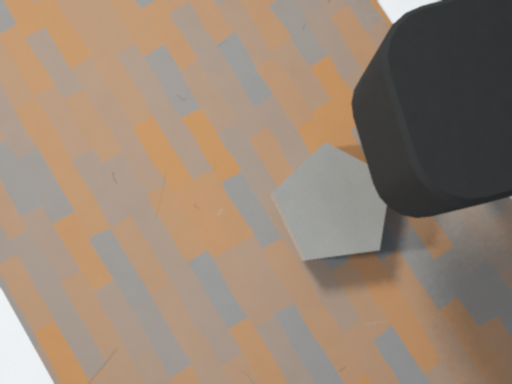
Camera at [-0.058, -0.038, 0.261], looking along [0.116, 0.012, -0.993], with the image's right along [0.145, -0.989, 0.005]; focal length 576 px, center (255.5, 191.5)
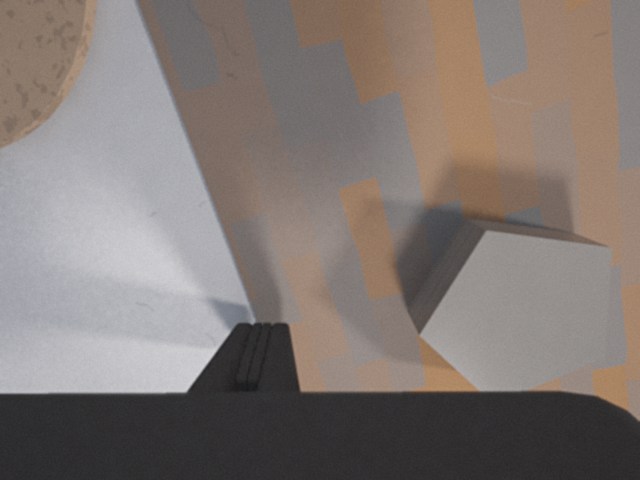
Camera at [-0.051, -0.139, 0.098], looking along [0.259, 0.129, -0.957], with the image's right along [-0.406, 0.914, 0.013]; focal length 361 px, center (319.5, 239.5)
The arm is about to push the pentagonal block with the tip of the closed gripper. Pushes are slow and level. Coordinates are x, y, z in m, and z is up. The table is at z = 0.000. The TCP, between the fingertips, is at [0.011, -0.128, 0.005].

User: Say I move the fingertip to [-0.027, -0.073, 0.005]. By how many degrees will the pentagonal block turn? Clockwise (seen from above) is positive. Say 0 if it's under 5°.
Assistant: 0
